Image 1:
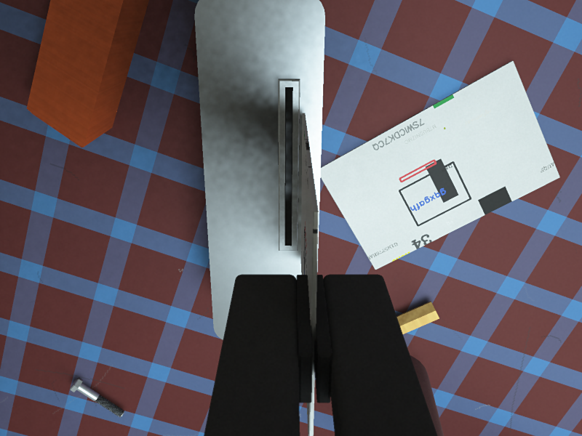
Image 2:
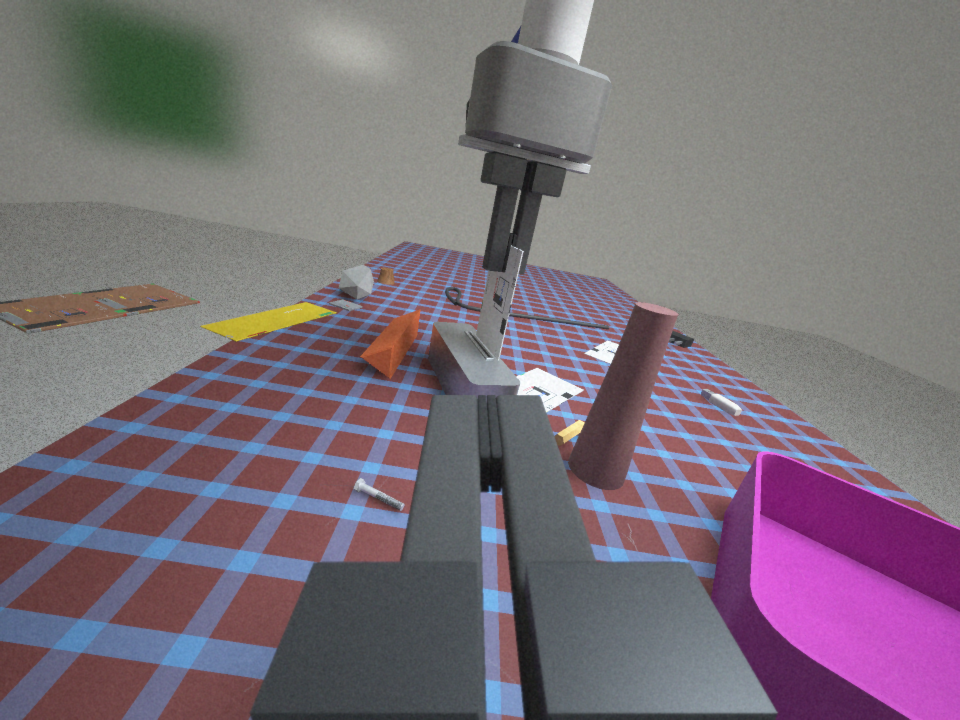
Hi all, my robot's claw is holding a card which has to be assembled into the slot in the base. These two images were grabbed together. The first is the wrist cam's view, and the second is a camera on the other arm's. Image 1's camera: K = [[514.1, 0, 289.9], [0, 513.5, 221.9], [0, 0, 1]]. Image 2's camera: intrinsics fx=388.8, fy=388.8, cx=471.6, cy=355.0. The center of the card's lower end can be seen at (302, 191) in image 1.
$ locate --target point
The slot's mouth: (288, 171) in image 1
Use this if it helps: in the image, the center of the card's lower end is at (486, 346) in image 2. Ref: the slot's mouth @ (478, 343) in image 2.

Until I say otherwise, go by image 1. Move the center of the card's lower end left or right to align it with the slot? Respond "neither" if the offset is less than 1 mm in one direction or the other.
left

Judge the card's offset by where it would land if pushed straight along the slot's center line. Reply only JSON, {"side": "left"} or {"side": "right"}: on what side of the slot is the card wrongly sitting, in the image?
{"side": "right"}

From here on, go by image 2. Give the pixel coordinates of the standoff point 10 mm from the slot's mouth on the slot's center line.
(480, 332)

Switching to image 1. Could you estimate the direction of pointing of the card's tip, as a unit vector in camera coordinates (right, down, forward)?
[0.00, -0.39, 0.92]

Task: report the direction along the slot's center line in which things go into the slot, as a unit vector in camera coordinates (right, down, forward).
[0.00, -0.39, 0.92]

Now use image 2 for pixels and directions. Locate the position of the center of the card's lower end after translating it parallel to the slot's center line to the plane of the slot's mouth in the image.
(486, 347)

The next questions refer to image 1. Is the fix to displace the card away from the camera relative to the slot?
No

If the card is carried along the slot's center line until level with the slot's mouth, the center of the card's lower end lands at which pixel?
(302, 191)

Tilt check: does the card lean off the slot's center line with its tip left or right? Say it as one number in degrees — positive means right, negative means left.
0.0

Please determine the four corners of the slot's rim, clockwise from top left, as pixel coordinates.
(285, 87), (293, 87), (291, 245), (284, 245)

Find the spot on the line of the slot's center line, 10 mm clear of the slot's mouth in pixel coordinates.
(288, 180)

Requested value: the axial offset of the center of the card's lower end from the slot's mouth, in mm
0 mm

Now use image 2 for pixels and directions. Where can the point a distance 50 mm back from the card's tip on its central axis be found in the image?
(498, 289)

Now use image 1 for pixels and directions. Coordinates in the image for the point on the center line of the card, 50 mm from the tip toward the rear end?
(307, 258)

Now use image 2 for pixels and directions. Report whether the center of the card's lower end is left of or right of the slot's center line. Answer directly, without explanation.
right

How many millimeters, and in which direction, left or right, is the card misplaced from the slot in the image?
7 mm, right
